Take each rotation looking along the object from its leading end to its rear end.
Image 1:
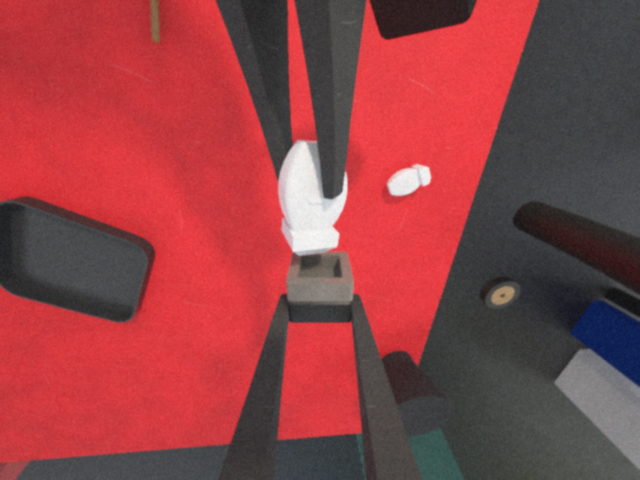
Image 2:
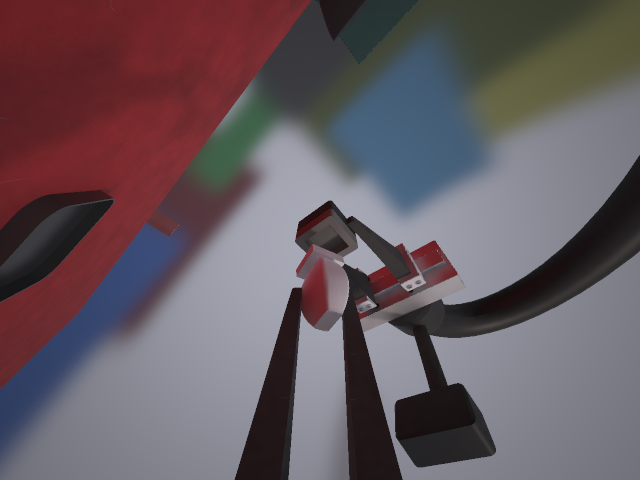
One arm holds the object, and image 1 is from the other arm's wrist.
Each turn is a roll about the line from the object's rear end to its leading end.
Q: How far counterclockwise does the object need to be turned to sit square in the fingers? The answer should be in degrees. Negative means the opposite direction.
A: -29
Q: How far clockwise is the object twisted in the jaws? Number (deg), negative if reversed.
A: -29
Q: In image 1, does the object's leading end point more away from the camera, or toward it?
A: away
